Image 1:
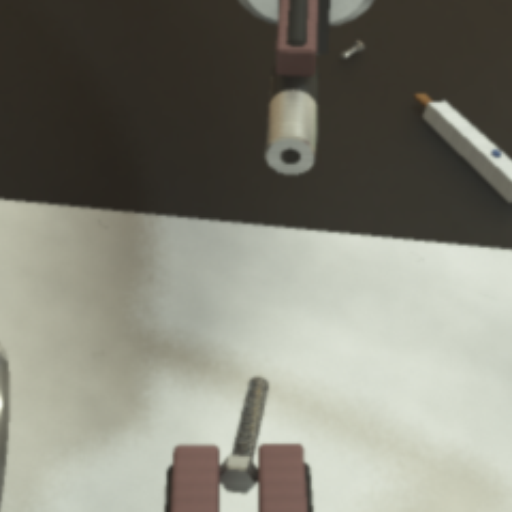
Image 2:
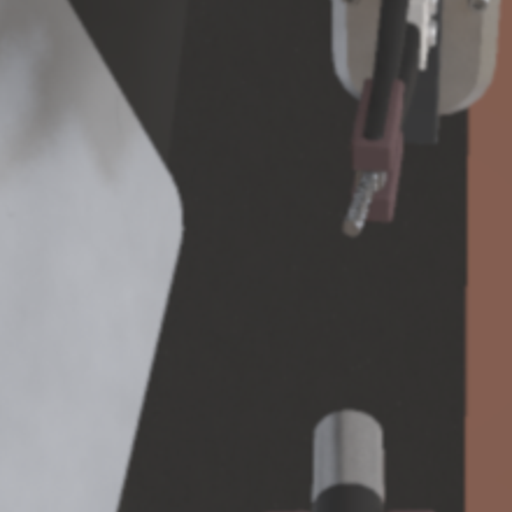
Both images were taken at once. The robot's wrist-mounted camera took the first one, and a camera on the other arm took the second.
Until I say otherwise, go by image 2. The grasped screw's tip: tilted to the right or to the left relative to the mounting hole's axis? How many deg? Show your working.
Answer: Tip at [351, 228]
10 mm back along its center line: [362, 199]
If it were straight, that would be at [351, 194]
The difference has a component of 11.0 px to the right
At about 6.01 px/mm, that's 11.0 / 6.01 = 1.8 mm
Its back end leans asin(1.8 / 10) = 10° that way, so its tip points to the left
=> left, 10°
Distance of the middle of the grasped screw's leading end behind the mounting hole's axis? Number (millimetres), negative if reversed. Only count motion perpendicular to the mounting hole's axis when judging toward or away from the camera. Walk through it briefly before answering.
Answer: Image 2: tip at [351, 228], mounting hole at [348, 433]
Image 1: tip at [259, 383], mounting hole at [290, 156]
Let g be the gap along the axis, d the offset away from image 2's camera, and s the offset to the right in image 2
s ≈ 0.6 mm
In image 2 it looks 32.8 mm out along the axis: 0.69 g - 0.73 d = 32.8
In image 1 it looks -2.6 mm across the axis (right is positive): -1.0 d - 0.03 s = -2.6
Solving: g = 50.3 mm, d = 2.6 mm
=> +2.6
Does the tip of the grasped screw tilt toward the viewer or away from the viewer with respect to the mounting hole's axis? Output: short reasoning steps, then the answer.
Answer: Tip at [351, 228]
10 mm back along its center line: [362, 199]
If it were straight, that would be at [351, 194]
The difference has a component of 4.8 px away from the viewer
At about 5.03 px/mm, that's 4.8 / 5.03 = 1.0 mm
Its back end leans asin(1.0 / 10) = 6° that way, so its tip points toward the viewer
=> toward
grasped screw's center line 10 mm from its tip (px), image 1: [248, 431]
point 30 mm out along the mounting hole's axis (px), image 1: [283, 282]
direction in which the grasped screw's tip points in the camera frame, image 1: [0.13, -0.53, 0.84]
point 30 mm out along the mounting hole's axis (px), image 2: [347, 293]
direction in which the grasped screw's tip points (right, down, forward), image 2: [-0.15, 0.52, -0.84]
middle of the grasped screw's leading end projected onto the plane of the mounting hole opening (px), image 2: [352, 448]
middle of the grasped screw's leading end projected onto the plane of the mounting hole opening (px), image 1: [275, 153]
